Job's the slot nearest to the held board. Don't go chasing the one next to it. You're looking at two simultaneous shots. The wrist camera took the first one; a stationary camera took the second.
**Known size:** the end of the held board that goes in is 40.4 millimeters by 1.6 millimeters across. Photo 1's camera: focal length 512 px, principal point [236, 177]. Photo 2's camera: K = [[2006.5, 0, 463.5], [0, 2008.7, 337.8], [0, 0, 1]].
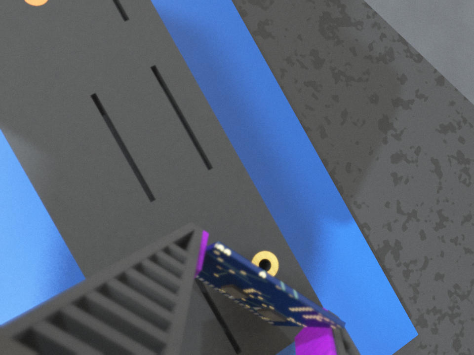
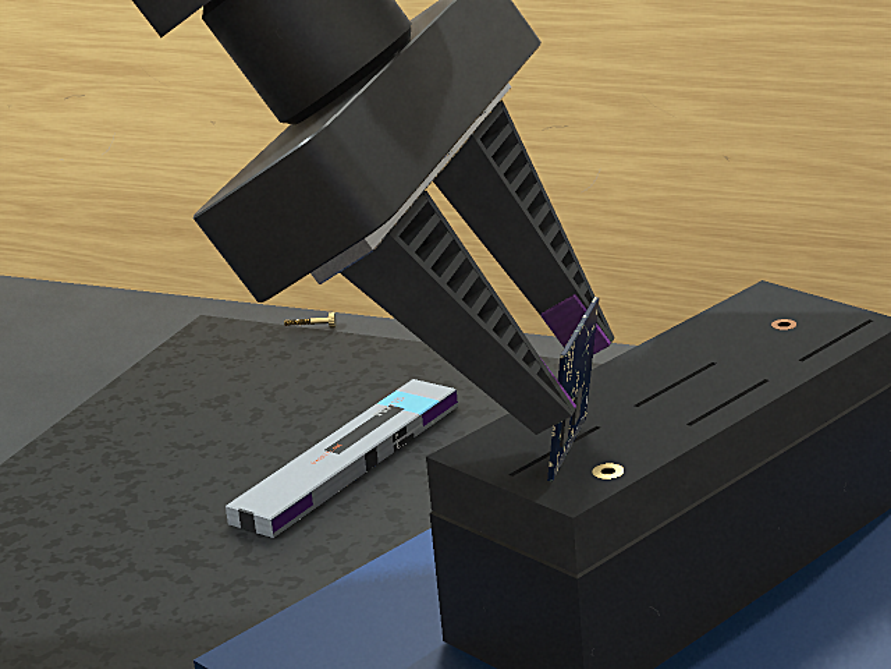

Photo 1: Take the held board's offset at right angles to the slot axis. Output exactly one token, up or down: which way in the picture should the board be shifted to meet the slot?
down
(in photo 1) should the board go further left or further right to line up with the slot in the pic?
further left
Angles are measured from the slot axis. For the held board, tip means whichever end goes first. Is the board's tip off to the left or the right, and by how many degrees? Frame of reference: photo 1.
The left, 6.2°
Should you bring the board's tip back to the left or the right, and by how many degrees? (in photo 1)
The right, 6.2°
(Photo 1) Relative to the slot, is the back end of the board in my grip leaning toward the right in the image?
Yes
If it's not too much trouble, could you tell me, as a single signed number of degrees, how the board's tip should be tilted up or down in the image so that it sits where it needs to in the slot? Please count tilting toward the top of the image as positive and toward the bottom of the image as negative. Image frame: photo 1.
+7.4°
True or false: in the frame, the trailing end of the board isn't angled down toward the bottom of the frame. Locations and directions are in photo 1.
True
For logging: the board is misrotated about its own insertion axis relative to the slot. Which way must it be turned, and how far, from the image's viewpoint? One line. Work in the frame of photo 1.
clockwise 28.0 degrees
